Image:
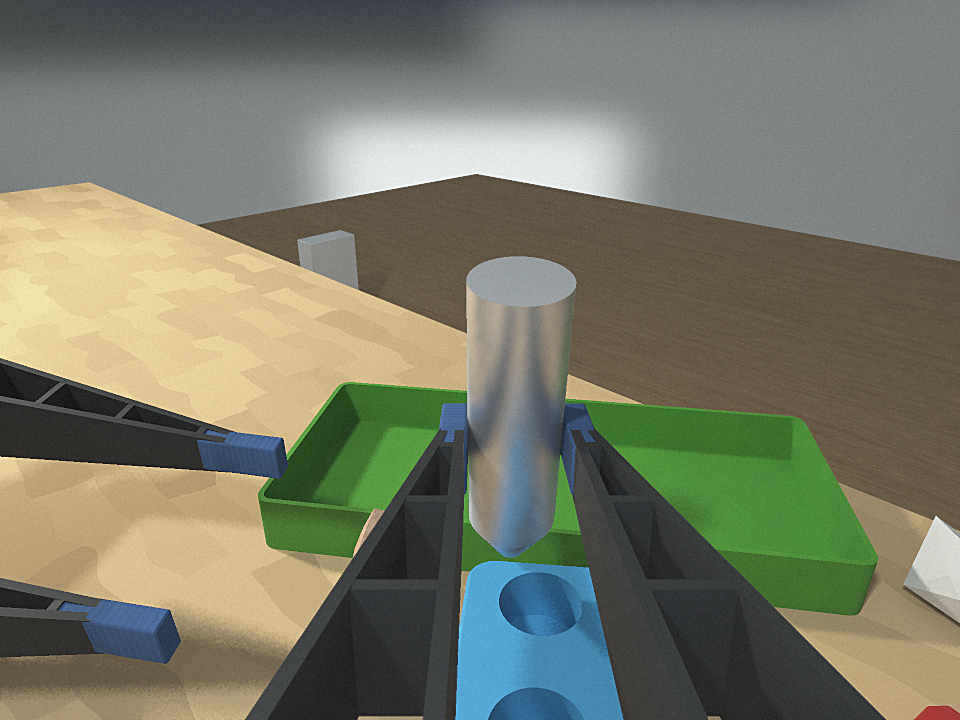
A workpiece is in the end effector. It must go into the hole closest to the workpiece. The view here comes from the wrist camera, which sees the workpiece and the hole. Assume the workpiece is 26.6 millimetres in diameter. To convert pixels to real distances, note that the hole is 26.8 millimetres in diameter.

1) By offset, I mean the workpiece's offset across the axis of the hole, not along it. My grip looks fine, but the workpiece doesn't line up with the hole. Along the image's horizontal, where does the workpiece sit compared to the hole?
To the left of it.
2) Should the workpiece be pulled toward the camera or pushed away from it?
pulled
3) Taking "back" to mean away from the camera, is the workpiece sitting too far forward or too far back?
too far back
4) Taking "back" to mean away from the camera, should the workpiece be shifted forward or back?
forward
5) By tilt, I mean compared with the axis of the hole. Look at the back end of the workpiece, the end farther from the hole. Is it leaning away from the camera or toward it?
Toward it
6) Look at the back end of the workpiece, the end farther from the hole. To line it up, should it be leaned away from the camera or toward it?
Away
